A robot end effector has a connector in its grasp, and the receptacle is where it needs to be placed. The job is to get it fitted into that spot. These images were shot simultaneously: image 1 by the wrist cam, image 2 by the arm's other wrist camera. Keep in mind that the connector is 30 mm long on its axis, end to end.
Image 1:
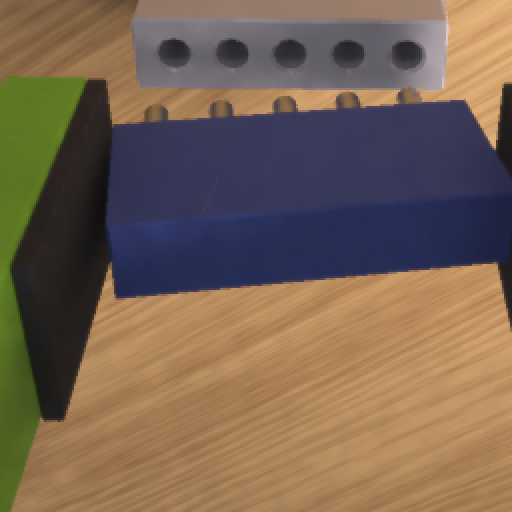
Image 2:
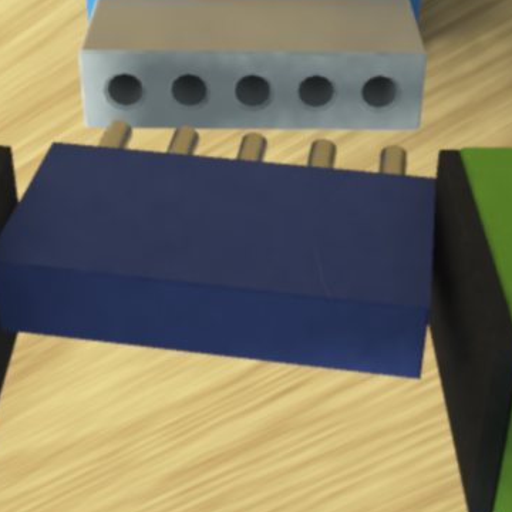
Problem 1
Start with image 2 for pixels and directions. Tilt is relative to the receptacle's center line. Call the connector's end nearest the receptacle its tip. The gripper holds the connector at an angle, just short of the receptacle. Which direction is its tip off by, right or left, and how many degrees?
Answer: Right, 9 degrees
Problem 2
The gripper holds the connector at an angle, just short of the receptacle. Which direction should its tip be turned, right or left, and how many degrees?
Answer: Left, 9 degrees
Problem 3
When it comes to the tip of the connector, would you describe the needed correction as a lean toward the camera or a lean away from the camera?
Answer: Away
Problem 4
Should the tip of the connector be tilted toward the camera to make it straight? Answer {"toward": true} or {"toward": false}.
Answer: {"toward": false}
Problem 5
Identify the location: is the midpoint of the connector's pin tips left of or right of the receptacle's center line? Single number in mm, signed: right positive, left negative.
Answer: 0.3
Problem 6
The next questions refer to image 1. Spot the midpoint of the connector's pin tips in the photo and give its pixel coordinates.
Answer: (284, 106)
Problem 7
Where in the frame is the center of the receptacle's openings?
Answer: (290, 56)
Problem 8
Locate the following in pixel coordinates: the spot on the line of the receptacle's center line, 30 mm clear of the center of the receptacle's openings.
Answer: (280, 185)
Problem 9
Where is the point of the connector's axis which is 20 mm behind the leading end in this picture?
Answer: (305, 191)
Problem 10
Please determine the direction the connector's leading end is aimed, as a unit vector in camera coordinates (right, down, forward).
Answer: [-0.16, -0.47, 0.87]
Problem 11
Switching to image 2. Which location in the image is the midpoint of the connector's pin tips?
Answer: (254, 143)
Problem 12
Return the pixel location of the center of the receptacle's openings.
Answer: (252, 92)
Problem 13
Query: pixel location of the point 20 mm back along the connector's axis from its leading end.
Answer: (222, 253)
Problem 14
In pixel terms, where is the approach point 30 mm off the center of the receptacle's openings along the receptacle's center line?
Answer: (251, 227)
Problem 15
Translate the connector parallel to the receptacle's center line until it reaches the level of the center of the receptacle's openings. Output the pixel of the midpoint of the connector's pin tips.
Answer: (254, 91)
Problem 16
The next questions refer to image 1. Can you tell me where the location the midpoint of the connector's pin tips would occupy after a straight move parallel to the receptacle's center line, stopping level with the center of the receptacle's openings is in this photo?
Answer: (288, 56)
